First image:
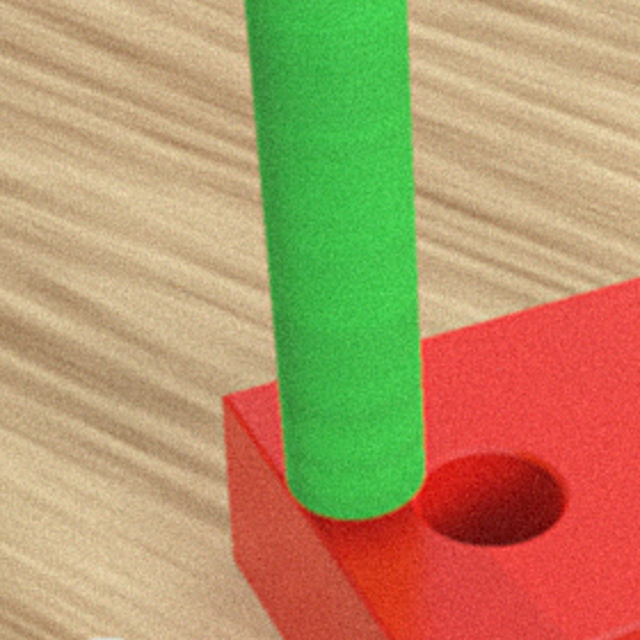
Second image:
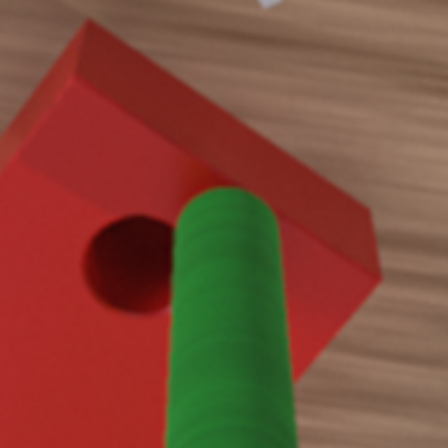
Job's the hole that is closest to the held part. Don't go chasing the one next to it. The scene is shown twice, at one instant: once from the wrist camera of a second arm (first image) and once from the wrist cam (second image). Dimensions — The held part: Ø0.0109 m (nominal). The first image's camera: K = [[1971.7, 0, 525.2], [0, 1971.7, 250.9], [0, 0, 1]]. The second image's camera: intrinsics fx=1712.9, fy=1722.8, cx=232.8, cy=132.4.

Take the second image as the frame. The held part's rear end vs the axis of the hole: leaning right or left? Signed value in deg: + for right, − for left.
0.5

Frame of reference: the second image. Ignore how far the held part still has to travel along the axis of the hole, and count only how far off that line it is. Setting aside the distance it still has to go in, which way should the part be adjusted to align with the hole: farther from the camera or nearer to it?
Farther

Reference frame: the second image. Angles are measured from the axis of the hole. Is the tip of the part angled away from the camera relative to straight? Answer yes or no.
yes

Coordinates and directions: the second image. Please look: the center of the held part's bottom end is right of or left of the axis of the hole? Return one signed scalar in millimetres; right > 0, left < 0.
9.1

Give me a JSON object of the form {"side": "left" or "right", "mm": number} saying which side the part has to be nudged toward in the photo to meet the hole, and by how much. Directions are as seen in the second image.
{"side": "left", "mm": 9.1}
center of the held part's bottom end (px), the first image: (356, 481)
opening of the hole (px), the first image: (490, 494)
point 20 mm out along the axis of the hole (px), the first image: (495, 284)
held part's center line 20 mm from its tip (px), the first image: (343, 271)
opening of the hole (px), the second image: (139, 267)
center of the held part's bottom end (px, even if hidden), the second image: (227, 232)
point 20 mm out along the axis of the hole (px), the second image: (129, 361)
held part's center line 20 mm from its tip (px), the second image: (228, 317)
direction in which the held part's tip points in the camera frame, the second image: [-0.01, -0.35, 0.94]
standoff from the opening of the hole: 1.4 mm
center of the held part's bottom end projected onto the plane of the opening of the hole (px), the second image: (227, 226)
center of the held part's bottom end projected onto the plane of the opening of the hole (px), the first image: (356, 494)
